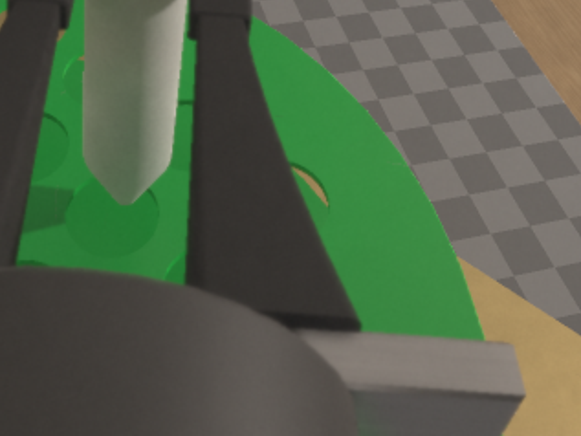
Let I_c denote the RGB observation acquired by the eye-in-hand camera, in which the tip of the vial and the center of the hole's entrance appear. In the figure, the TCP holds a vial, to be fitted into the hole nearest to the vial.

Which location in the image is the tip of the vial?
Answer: [125, 195]
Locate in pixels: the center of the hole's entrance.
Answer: [112, 213]
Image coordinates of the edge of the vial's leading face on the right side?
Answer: [135, 195]
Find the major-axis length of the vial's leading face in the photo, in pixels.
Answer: 21 px
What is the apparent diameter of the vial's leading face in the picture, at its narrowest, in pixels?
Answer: 19 px
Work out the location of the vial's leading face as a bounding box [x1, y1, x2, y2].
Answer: [114, 186, 135, 205]
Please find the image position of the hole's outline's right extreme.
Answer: [159, 213]
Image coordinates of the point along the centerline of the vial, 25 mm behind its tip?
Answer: [128, 127]
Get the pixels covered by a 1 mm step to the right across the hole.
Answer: 4.4
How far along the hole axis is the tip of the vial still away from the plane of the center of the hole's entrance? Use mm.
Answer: 2.3 mm
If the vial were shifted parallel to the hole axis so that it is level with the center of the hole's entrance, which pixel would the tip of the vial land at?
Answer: [125, 201]
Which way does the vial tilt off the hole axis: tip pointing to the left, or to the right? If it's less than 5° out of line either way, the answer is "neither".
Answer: neither
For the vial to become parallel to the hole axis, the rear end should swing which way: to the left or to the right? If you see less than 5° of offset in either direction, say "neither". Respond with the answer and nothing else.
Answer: neither
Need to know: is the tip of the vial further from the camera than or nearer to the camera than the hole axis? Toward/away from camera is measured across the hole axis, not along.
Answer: Further
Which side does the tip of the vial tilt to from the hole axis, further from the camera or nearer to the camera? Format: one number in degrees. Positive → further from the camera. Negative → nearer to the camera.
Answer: 1
